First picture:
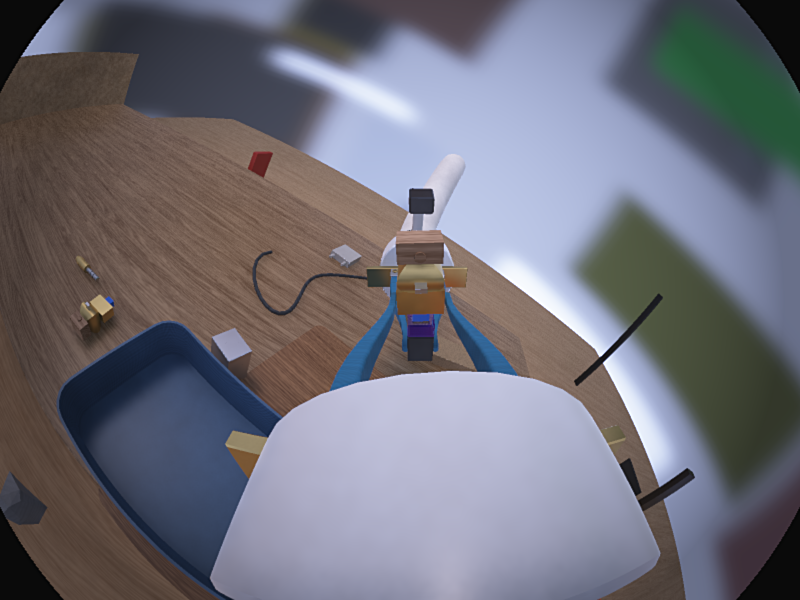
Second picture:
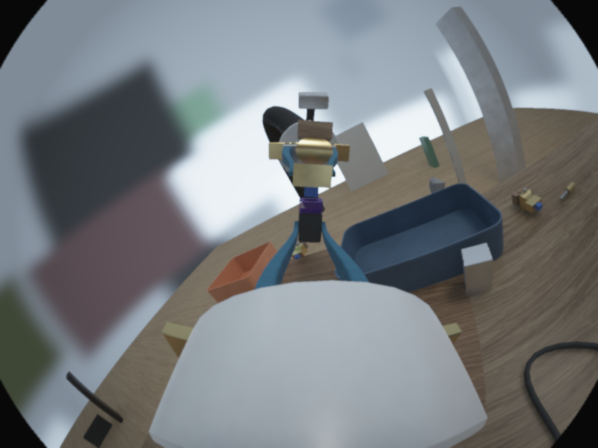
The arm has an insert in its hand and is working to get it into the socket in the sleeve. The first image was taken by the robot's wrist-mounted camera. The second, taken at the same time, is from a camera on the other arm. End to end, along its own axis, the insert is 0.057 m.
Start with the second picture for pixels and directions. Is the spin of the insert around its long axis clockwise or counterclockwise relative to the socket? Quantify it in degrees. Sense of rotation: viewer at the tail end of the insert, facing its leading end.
0°
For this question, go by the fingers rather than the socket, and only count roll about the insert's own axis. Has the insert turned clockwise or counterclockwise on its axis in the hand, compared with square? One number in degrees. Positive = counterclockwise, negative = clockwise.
0
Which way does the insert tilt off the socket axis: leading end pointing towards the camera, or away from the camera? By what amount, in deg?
towards, 3°
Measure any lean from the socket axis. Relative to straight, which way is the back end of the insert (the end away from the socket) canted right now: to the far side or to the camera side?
Far side
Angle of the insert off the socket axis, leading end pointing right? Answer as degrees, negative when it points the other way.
-2
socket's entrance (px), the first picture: (420, 319)
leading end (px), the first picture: (420, 317)
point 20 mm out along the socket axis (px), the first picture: (421, 294)
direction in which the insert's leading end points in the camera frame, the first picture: [0.05, 0.81, 0.59]
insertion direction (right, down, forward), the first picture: [0.02, 0.83, 0.55]
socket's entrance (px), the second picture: (310, 200)
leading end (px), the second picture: (311, 196)
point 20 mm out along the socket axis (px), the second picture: (311, 174)
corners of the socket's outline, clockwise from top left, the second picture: (303, 198), (317, 199), (318, 201), (303, 200)
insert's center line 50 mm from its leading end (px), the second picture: (314, 132)
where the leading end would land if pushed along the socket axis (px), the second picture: (310, 199)
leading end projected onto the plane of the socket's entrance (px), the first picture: (420, 321)
